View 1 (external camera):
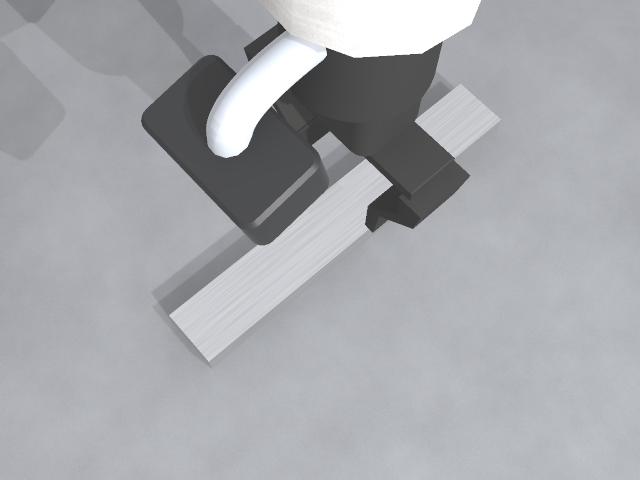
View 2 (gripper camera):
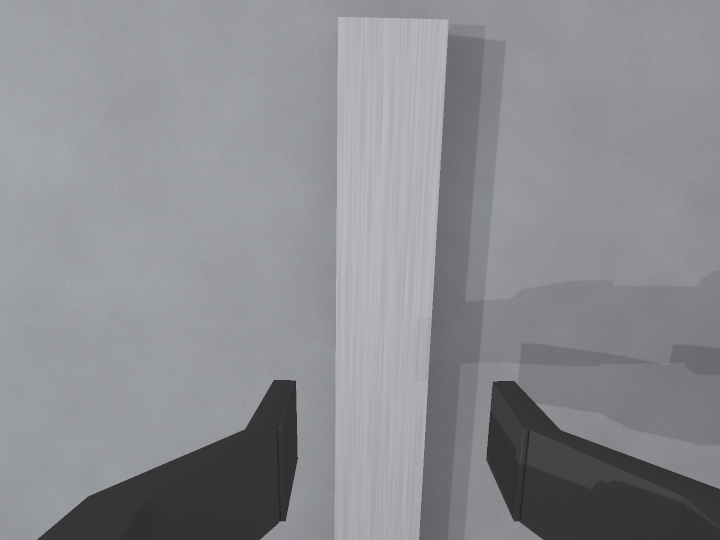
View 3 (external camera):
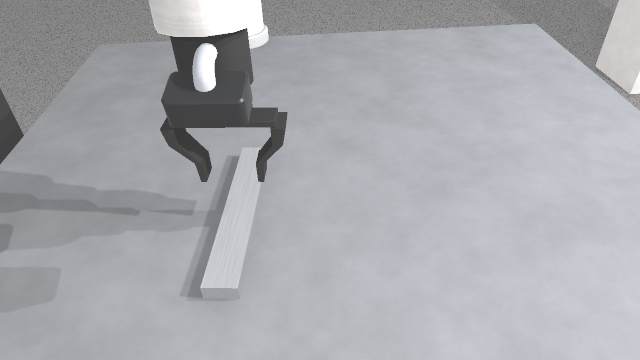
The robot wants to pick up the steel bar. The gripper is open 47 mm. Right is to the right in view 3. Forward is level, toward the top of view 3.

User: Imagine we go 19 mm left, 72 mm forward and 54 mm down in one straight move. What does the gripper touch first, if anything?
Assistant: The steel bar
